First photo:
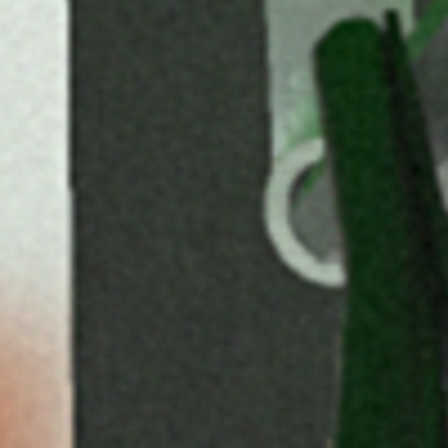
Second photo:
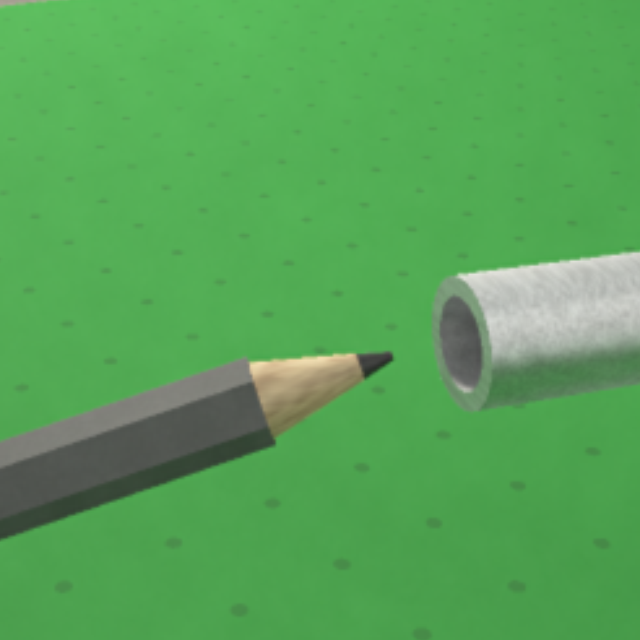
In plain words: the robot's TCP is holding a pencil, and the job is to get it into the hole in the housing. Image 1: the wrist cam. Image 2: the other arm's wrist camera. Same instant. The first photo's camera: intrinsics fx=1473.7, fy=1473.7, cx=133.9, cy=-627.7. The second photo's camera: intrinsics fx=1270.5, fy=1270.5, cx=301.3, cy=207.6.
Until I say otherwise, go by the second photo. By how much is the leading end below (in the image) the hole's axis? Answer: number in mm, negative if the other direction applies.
0.2
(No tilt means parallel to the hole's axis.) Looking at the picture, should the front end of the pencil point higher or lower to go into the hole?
lower
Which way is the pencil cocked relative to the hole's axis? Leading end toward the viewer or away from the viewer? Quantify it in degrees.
18° toward
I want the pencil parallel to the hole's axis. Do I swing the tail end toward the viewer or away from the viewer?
toward
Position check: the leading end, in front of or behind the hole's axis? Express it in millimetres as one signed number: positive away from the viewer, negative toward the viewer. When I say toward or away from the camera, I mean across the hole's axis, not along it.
-0.5
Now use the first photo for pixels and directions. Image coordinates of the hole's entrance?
(331, 210)
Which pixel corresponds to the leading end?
(323, 230)
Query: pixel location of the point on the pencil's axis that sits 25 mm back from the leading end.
(349, 205)
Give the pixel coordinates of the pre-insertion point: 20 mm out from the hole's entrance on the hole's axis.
(324, 256)
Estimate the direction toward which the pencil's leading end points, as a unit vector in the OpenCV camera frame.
[0.00, 0.58, 0.82]
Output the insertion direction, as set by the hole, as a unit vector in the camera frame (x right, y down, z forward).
[0.16, 0.28, 0.94]
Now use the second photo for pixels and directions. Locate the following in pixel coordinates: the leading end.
(392, 355)
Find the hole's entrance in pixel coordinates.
(460, 343)
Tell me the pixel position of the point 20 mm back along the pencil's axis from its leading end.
(227, 412)
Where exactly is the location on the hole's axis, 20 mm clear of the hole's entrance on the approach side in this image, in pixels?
(300, 367)
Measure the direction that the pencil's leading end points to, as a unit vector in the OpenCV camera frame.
[0.95, -0.32, 0.03]
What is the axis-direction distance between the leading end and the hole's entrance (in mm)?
8.9
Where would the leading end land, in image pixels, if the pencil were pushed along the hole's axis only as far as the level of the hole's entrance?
(462, 345)
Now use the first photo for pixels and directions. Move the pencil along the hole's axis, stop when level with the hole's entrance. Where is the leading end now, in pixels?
(326, 210)
